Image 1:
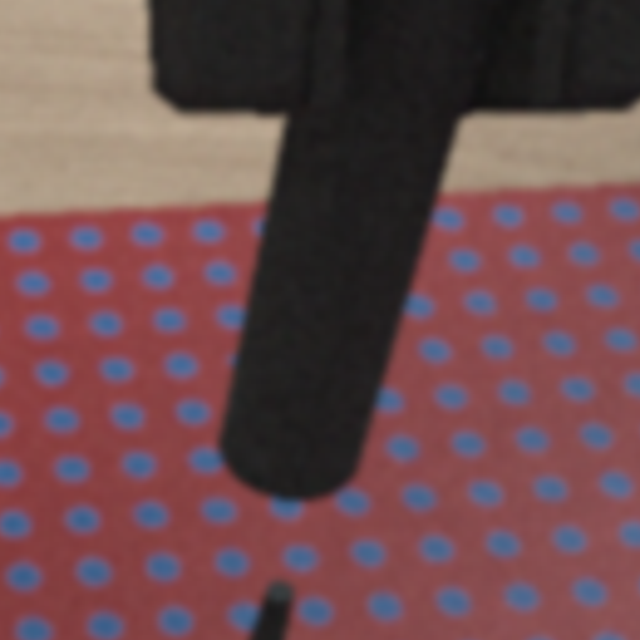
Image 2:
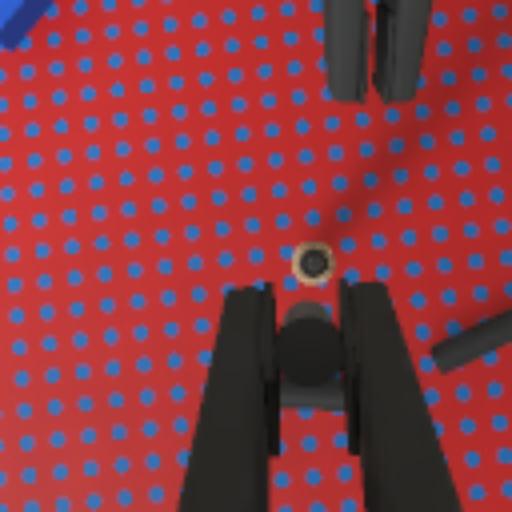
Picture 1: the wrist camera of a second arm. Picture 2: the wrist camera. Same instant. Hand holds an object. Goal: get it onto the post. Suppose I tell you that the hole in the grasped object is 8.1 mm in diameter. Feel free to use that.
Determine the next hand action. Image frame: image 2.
Shift the object 1.6 mm right and 12.8 mm toward the top of the picture. Then slide it straight on.
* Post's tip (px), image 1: [280, 590]
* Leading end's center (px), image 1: [288, 451]
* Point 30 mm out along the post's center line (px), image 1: [373, 245]
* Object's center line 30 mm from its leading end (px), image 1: [377, 94]
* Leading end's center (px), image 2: [307, 326]
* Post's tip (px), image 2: [314, 264]
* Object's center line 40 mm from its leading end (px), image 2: [308, 346]
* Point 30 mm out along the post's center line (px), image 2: [317, 266]
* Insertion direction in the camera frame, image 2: [0.05, 0.13, 0.99]
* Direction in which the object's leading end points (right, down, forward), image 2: [0.05, 0.13, 0.99]
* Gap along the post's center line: 0.8 mm
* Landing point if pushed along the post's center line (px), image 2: [307, 326]
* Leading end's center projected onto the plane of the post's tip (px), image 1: [286, 459]
